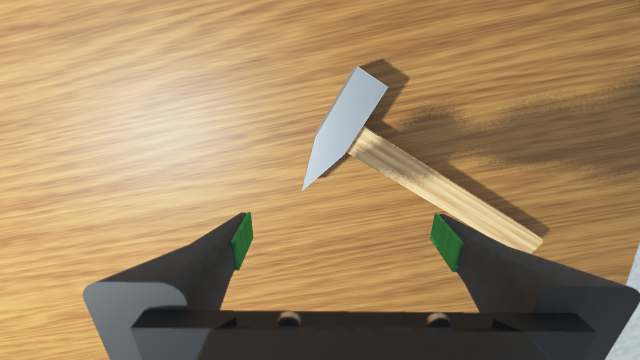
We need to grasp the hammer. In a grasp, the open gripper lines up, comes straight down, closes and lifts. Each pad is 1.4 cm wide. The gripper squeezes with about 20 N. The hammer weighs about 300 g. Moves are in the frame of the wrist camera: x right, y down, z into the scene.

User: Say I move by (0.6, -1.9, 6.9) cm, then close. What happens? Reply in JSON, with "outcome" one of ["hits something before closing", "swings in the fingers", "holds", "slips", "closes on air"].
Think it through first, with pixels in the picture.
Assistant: Open fingertips: (285, 182) and (398, 183)
Their height above the table: 1.3 cm
Way in: a finger hits the hammer at (403, 177).
Answer: {"outcome": "hits something before closing"}

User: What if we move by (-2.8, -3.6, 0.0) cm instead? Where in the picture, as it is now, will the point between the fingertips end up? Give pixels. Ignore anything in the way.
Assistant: (280, 146)

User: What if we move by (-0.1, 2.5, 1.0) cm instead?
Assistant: (338, 271)
